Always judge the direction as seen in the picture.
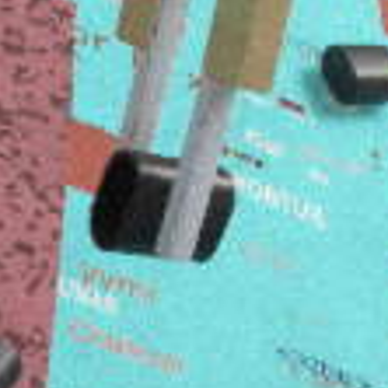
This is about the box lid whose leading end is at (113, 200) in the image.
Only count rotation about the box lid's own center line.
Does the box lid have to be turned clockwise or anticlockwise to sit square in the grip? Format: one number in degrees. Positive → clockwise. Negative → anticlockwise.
-10
